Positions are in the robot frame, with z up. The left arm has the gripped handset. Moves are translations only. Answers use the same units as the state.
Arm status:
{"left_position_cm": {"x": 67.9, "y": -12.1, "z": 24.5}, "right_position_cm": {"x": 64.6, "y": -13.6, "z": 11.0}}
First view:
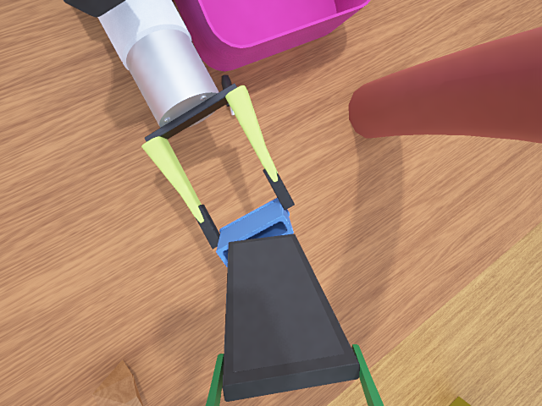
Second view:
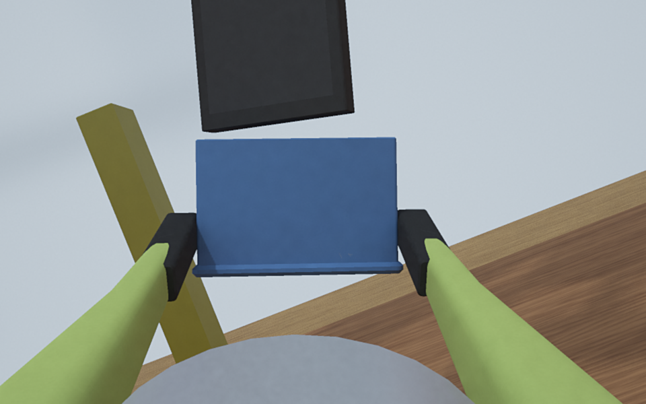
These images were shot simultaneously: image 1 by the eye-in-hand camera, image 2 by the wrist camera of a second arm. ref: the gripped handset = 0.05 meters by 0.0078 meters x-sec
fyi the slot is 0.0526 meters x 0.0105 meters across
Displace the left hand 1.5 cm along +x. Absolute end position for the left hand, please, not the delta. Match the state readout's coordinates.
{"x": 69.4, "y": -12.1, "z": 24.5}
